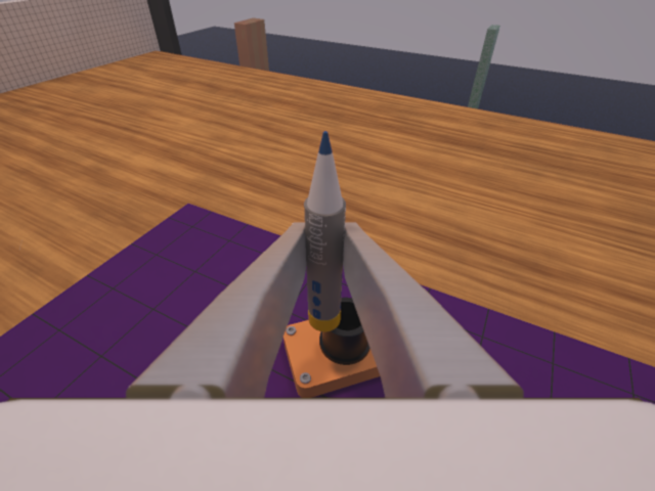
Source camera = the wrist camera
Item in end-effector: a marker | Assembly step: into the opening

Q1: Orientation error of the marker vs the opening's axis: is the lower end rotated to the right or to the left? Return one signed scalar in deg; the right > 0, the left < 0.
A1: -0.3
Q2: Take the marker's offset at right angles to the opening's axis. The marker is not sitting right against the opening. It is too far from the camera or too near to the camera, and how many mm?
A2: Too near to the camera, by 10.4 mm.
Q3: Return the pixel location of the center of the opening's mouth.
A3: (346, 315)
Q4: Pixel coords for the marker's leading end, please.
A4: (324, 319)
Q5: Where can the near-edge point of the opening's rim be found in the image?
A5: (346, 330)
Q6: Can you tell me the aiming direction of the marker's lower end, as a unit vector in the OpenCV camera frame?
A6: [0.00, 0.77, 0.64]
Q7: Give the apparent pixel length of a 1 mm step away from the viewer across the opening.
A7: 1.4
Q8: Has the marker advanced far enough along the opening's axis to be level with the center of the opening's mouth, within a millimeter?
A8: no
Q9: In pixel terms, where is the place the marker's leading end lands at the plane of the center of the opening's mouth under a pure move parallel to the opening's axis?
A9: (324, 329)
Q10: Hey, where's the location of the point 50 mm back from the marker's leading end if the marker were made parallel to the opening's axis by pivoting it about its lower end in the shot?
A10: (324, 252)
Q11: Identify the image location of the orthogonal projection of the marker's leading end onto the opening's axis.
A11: (347, 305)
